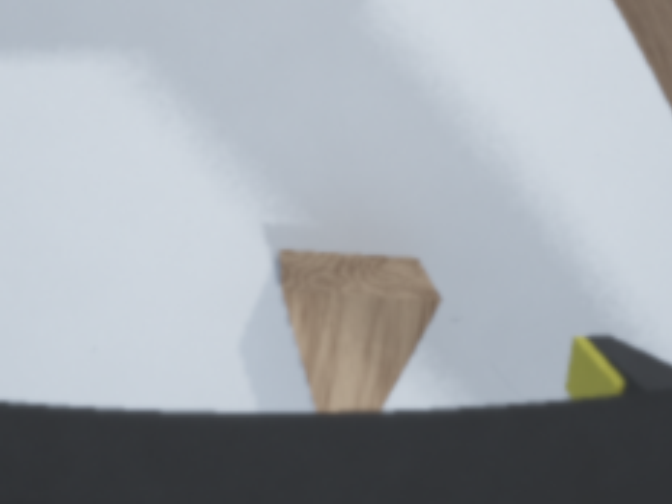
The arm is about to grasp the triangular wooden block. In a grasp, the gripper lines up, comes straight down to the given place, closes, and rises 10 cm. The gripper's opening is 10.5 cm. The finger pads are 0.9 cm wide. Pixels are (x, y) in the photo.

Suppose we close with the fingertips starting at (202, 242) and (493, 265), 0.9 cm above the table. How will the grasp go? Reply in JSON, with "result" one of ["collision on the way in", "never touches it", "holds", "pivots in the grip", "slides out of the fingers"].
{"result": "holds"}
